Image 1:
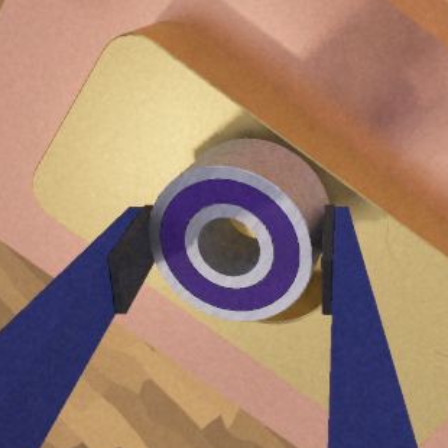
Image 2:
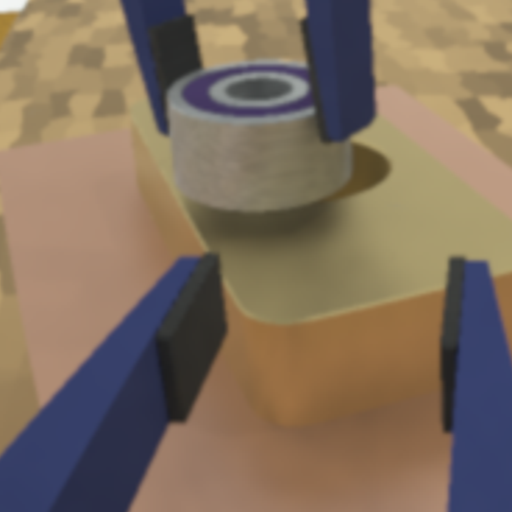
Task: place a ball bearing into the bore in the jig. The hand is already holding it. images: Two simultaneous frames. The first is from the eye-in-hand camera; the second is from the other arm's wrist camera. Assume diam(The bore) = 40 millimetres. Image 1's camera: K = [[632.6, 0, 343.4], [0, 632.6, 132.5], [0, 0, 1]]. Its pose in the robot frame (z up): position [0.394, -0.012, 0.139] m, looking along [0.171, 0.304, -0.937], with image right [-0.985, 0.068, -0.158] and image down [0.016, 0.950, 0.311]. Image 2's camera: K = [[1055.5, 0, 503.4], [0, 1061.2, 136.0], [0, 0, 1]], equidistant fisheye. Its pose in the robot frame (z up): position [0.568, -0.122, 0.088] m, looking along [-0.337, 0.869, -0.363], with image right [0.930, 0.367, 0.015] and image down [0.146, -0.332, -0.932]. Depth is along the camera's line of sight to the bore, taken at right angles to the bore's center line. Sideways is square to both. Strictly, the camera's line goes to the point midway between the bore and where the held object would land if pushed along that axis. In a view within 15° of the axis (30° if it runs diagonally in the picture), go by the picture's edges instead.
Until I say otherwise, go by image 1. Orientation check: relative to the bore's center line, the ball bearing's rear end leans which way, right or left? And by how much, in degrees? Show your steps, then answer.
Leading end at [255, 211]
10 mm back along its center line: [242, 229]
If it were straight, that would be at [243, 229]
The difference has a component of 1.1 px left
At about 4.19 px/mm, that's 1.1 / 4.19 = 0.3 mm
Its rear end leans asin(0.3 / 10) = 2° that way, so its leading end points right
Answer: Left, 2°

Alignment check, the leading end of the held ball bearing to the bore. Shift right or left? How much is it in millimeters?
Right, 8.6 mm

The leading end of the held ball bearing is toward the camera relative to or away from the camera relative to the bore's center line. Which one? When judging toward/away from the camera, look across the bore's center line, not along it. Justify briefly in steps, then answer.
Image 1: leading end at [255, 211], bore at [265, 258]
Image 2: leading end at [262, 171], bore at [305, 166]
Let g be the gap along the axis, d the offset away from image 1's camera, and s the offset to the right in image 1
s ≈ -8.6 mm
In image 1 it looks -9.0 mm out along the axis: 0.55 g + 0.83 d + 0.04 s = -9.0
In image 2 it looks -0.4 mm out along the axis: 0.92 g + 0.15 d + 0.35 s = -0.4
Solving: g = 5.1 mm, d = -13.8 mm
Answer: Toward

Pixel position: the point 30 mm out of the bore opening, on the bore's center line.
[228, 325]

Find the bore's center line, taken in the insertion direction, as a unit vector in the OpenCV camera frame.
[0.16, -0.31, 0.94]

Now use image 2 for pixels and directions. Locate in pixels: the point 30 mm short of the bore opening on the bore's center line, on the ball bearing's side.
[298, 42]

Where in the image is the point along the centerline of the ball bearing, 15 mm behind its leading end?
[259, 106]

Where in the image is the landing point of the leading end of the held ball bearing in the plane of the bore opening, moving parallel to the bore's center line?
[264, 192]

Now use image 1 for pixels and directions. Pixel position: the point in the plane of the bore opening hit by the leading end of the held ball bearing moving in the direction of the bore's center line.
[261, 203]

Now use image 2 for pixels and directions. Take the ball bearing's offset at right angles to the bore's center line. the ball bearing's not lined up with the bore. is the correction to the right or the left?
to the right

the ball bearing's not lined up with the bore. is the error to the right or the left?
to the left
